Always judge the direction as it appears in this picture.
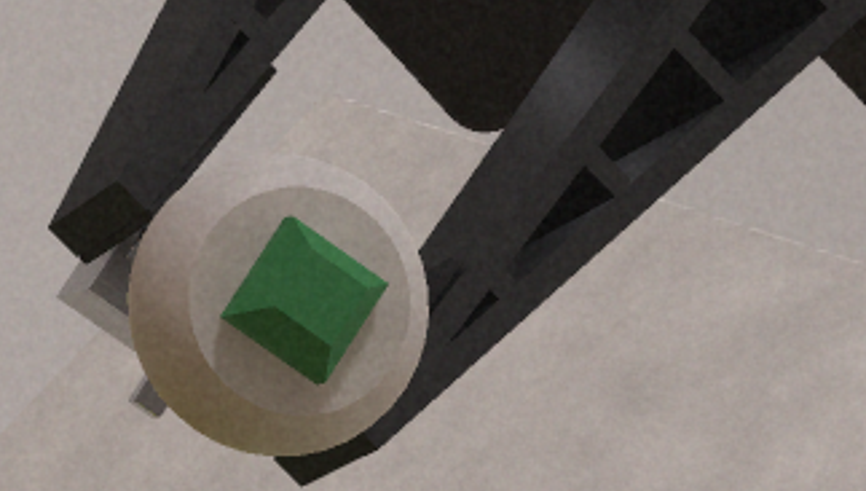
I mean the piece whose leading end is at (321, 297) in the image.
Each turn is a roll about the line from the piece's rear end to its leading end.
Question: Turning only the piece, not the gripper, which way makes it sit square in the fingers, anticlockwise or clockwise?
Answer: clockwise
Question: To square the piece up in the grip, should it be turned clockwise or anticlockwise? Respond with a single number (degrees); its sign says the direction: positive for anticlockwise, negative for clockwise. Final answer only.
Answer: -11
